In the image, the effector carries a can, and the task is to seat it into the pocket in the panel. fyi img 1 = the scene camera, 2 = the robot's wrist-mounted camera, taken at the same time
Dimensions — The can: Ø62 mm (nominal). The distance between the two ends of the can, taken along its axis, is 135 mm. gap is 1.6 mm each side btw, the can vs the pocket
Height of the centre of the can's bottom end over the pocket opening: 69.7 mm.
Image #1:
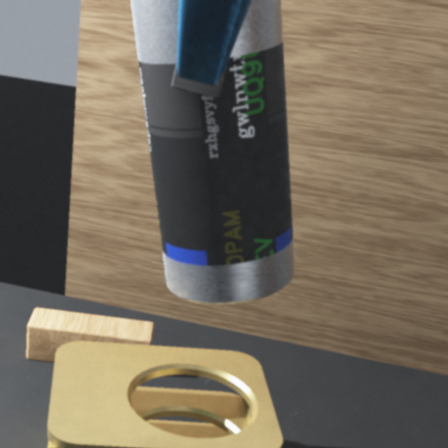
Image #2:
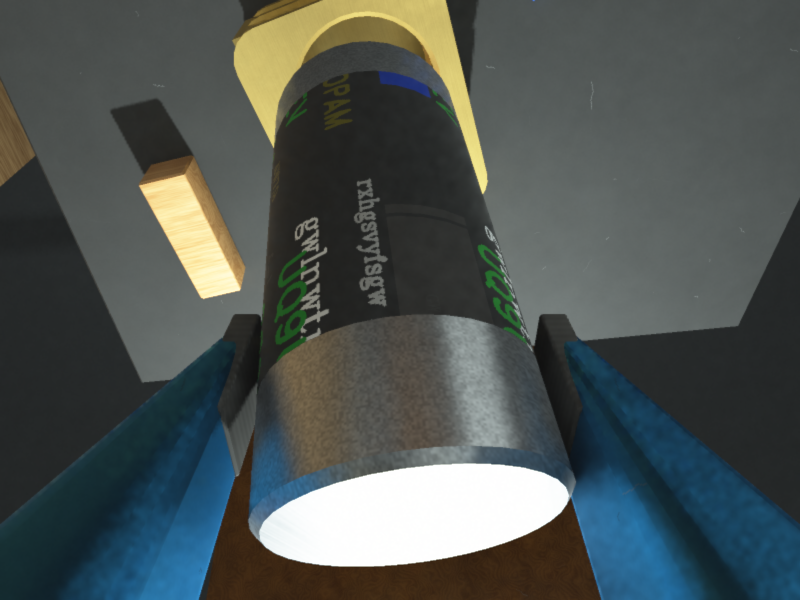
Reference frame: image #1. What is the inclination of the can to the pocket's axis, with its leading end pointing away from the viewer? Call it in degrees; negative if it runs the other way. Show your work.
If it were straight, the can would be seen about 65° from end-on
It's seen about 67° from end-on
Its back end leans 67 - 65 = 2° away from the viewer, so its leading end points toward the viewer
Answer: -2
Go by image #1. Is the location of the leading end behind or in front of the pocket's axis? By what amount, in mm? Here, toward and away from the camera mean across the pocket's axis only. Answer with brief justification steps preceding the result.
Image #1: leading end at (230, 279), pocket at (192, 398)
Image #2: leading end at (366, 127), pocket at (368, 95)
Let g be the gap along the axis, d the offset away from image #1's camera, and s the offset to the right in image #1
s ≈ 9.4 mm
In image #1 it looks 60.0 mm out along the axis: 0.83 g + 0.55 d - 0.01 s = 60.0
In image #2 it looks -3.1 mm across the axis (right is positive): -1.0 d + 0.04 s = -3.1
Solving: g = 70.1 mm, d = 3.5 mm
Answer: behind, 3.5 mm
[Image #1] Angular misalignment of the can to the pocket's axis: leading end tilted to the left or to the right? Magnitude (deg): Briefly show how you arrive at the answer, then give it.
Leading end at (230, 279)
50 mm back along its center line: (221, 179)
If it were straight, that would be at (246, 181)
The difference has a component of 25.1 px to the left
At about 2.19 px/mm, that's 25.1 / 2.19 = 11.5 mm
Its back end leans asin(11.5 / 50) = 13° that way, so its leading end points to the right
Answer: right, 13 degrees
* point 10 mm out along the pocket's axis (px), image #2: (369, 101)
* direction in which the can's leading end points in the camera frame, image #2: [-0.11, -0.77, 0.63]
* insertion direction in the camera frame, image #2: [-0.11, -0.60, 0.79]
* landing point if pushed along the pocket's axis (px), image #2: (357, 75)
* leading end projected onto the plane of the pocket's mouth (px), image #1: (210, 397)
